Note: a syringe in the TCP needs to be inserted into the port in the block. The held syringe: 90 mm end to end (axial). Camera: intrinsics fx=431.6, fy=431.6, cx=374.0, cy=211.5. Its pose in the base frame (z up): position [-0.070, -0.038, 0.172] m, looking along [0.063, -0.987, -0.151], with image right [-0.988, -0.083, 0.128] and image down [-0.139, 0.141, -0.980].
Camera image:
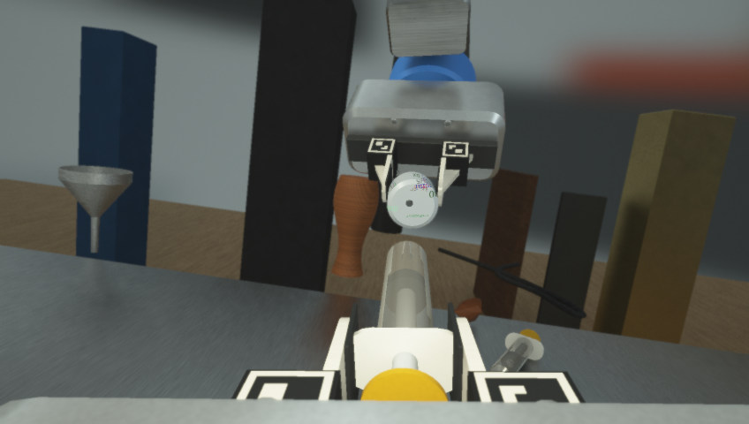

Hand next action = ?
Move the syringe 2 mm right and 1 mm down in the image. Then push it straight in.
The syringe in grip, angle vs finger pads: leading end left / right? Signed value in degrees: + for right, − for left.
1
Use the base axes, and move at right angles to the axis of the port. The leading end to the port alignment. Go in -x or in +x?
-x
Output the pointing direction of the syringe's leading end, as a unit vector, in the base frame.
[0.02, -0.99, 0.13]
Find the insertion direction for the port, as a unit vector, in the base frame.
[0.05, -0.99, 0.13]
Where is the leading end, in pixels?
[407, 244]
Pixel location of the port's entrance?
[409, 203]
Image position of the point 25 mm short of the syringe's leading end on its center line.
[406, 270]
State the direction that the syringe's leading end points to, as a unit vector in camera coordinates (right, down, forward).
[0.08, -0.27, 0.96]
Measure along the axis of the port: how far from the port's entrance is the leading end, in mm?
Hard to tell from nearly end-on: roughly 48 to 73 mm. A side view would settle it.
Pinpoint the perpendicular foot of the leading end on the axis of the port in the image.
[413, 247]
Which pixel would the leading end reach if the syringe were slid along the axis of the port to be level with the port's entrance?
[404, 201]
